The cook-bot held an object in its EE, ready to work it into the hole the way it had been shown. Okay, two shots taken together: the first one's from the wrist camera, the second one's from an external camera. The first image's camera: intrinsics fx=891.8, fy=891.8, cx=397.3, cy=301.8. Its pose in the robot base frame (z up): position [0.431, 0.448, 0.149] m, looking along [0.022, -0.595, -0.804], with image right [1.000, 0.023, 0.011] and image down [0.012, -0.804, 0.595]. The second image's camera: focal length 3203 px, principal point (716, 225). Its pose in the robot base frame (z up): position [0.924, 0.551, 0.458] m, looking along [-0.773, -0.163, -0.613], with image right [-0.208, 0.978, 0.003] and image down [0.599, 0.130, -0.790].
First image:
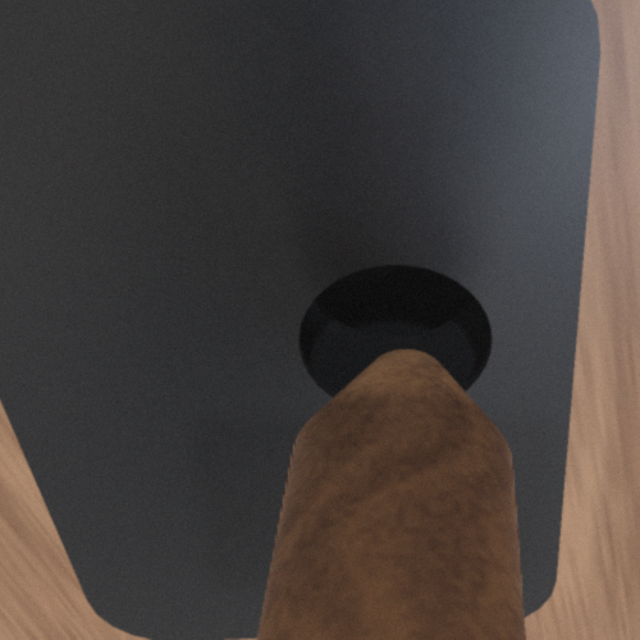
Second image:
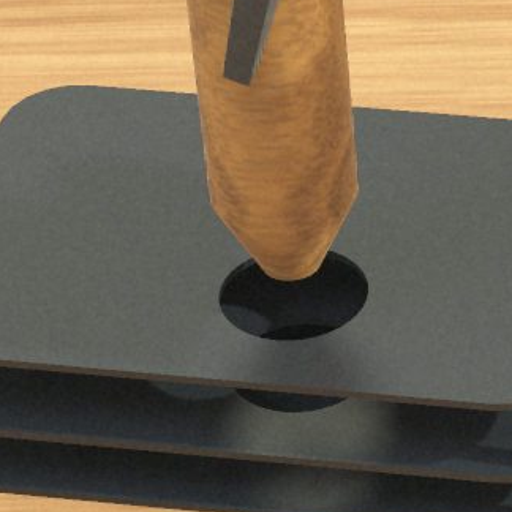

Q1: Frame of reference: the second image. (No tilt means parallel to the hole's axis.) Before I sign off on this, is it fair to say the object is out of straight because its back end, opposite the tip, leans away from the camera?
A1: Yes

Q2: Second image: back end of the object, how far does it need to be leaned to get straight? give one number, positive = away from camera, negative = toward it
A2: -3.5°

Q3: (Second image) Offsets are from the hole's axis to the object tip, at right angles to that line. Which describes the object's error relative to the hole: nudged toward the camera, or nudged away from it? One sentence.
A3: It's nudged toward the camera.

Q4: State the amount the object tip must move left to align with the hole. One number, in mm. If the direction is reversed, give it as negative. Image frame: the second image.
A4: 0.2

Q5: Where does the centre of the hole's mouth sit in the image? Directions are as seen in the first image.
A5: (395, 344)

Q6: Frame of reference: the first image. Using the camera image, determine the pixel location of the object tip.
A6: (406, 378)

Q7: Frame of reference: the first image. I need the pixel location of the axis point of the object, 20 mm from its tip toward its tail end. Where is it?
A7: (401, 479)

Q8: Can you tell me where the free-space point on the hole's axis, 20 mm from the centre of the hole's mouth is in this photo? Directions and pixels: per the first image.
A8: (396, 433)

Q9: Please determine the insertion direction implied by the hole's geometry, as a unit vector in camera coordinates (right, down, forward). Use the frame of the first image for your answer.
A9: [-0.01, -0.60, 0.80]

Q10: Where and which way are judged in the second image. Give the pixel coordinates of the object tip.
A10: (291, 263)

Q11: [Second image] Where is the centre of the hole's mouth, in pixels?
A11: (293, 292)

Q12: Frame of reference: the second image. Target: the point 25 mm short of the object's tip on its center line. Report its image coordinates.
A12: (281, 162)

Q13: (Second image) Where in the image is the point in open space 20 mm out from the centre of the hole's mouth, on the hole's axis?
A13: (286, 217)

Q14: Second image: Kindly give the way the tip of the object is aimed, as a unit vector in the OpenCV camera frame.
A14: [0.01, 0.83, 0.56]

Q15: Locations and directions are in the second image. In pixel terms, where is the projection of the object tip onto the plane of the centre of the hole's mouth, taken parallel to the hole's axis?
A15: (295, 298)

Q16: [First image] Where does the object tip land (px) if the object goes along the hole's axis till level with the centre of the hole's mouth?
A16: (405, 340)
